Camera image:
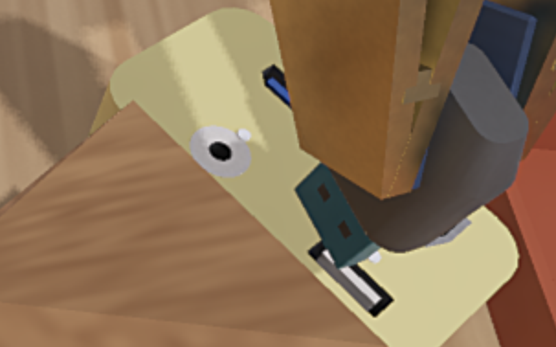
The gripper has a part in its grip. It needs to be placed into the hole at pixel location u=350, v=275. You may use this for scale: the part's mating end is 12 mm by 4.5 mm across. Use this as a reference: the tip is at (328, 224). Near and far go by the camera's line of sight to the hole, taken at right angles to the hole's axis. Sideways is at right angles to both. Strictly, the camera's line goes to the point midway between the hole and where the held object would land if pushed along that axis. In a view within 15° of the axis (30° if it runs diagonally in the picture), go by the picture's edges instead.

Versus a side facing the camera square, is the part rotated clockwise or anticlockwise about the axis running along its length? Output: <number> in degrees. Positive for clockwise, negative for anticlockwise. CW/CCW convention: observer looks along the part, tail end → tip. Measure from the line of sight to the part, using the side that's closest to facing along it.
19

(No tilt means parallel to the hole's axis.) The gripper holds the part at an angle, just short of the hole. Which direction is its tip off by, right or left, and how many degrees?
Left, 6 degrees

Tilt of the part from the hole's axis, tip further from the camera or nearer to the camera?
further

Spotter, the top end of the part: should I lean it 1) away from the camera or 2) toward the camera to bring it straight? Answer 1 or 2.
1

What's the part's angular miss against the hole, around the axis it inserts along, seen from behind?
17 degrees clockwise

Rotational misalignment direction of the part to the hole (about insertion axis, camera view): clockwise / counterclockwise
clockwise

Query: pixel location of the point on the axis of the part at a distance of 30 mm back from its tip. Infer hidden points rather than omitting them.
(459, 109)

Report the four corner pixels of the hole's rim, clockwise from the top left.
(305, 252), (327, 234), (395, 299), (374, 319)

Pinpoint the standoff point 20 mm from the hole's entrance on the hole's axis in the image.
(421, 198)

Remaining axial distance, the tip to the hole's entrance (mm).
11.2 mm

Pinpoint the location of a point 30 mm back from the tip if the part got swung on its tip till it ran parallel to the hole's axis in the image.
(448, 76)

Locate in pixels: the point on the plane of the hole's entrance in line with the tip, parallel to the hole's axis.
(294, 266)
